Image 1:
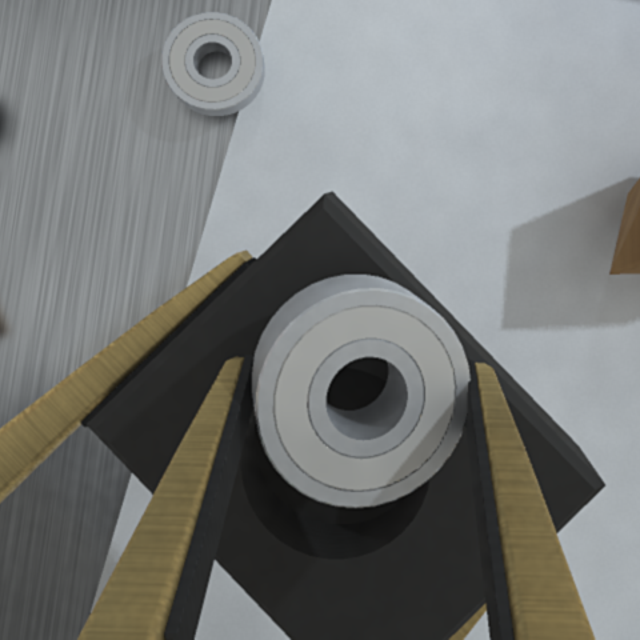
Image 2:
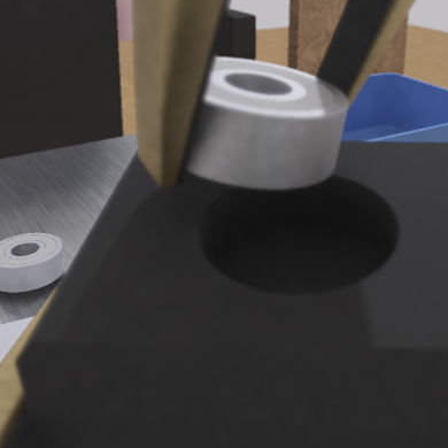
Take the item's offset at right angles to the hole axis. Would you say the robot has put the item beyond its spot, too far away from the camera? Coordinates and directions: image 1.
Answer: No
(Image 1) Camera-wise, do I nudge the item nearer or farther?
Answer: farther
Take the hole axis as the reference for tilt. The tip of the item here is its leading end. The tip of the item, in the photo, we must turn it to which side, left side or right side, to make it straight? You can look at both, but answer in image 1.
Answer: right
